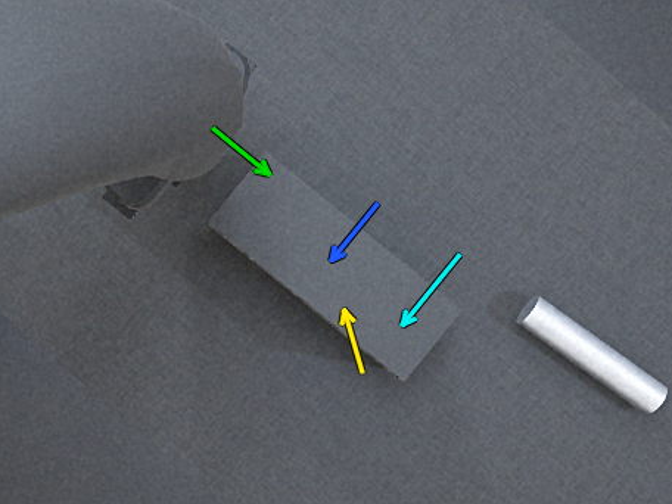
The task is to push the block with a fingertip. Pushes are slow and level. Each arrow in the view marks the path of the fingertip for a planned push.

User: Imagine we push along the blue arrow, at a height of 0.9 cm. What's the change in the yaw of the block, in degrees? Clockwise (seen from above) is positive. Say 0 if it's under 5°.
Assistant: 0
